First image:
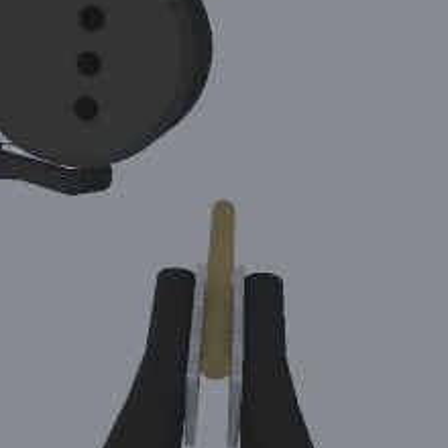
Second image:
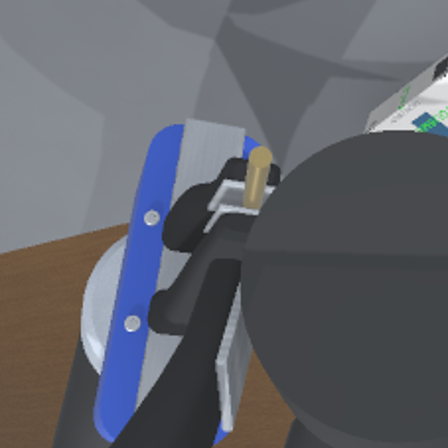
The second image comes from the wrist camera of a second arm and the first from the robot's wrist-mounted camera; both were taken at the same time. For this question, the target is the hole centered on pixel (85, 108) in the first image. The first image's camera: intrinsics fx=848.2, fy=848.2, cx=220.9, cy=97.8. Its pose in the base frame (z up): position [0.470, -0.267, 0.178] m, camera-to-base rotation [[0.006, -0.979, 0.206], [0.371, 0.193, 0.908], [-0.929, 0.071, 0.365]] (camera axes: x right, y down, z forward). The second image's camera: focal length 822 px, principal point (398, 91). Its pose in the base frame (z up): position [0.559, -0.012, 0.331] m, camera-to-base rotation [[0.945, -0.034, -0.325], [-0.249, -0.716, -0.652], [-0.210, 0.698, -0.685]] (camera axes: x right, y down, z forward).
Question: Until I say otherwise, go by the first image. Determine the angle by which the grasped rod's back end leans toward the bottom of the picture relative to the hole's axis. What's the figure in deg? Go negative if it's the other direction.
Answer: 12
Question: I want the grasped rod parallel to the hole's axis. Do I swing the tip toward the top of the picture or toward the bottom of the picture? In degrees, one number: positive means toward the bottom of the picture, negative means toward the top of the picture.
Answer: 12
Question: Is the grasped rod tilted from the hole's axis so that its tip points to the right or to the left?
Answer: left
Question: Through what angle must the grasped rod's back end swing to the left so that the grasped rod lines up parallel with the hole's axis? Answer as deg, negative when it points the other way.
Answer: 5
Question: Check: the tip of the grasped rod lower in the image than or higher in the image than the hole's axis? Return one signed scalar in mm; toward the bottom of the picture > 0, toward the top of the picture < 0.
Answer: 19
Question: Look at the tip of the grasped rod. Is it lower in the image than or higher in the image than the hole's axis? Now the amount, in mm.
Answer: 19 mm lower
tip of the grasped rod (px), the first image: (223, 210)
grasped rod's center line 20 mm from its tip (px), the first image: (220, 263)
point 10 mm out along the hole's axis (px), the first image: (70, 115)
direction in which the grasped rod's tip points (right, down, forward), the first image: [0.03, -0.31, 0.95]
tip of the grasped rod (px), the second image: (260, 157)
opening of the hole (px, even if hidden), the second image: (337, 304)
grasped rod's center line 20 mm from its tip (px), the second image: (255, 186)
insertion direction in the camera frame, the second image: [0.01, -0.50, -0.86]
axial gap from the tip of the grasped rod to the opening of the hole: 1 mm
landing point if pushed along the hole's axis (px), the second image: (260, 155)
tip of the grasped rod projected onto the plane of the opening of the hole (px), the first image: (224, 209)
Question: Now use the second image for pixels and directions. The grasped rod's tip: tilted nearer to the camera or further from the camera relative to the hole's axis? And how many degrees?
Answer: 10° nearer
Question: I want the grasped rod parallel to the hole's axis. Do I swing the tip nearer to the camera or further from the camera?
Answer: further
